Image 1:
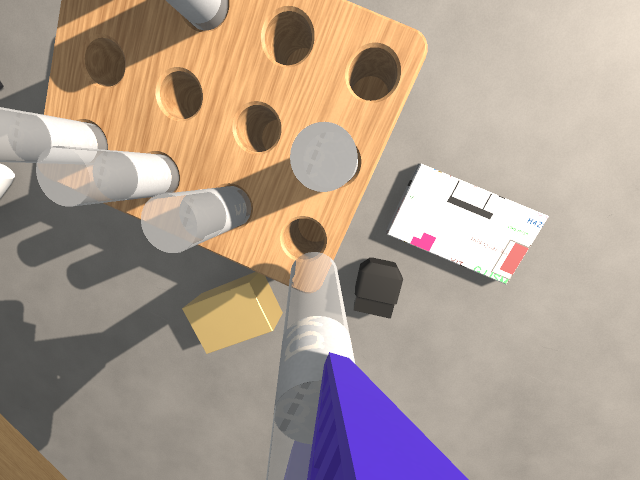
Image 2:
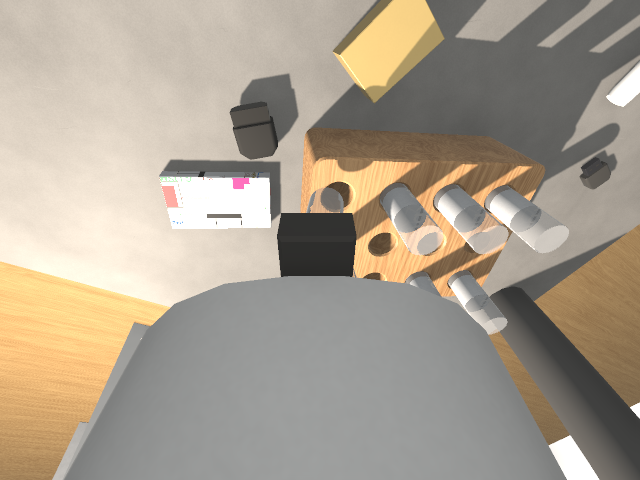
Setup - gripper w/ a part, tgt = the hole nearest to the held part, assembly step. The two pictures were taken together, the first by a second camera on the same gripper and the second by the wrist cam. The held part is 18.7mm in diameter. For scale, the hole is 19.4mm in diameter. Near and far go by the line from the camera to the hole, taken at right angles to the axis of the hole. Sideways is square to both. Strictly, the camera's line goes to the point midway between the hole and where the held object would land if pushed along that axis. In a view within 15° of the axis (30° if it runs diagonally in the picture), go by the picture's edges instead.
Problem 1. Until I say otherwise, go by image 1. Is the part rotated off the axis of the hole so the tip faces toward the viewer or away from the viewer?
toward

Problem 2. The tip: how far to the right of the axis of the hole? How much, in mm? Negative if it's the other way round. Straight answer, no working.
+11.1

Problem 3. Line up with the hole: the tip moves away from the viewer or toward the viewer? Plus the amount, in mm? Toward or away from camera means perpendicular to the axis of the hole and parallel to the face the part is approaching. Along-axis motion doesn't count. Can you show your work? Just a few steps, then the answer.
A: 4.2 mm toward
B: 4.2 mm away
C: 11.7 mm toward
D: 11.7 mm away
Image 1: tip at (314, 272), hole at (303, 239)
Image 2: tip at (326, 203), hole at (338, 197)
Let g be the gap along the axis, d the offset away from image 1's camera, and s the offset to the right in image 1
s ≈ 11.1 mm
In image 1 it looks 7.4 mm out along the axis: 0.28 g + 0.95 d - 0.14 s = 7.4
In image 2 it looks 0.7 mm out along the axis: 0.5 g - 0.73 d - 0.47 s = 0.7
Solving: g = 17.9 mm, d = 4.2 mm
Answer: A

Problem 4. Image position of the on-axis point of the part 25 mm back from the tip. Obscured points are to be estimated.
(315, 308)

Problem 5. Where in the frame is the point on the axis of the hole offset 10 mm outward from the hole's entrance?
(299, 244)

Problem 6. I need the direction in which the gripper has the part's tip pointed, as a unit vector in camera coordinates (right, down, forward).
[-0.04, -0.38, 0.93]

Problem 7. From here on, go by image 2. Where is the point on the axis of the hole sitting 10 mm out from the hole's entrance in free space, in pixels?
(341, 205)

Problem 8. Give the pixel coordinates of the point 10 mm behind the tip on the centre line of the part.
(325, 210)

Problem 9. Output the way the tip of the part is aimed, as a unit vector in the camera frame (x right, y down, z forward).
[0.07, -0.50, 0.86]

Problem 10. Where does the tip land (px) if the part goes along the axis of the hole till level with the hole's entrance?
(321, 188)

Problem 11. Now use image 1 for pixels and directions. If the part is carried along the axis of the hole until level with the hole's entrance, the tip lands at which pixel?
(319, 259)

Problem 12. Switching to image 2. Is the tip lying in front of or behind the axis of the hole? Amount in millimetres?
in front, 9.2 mm

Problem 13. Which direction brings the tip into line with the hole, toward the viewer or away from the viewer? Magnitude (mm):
away, 9.2 mm
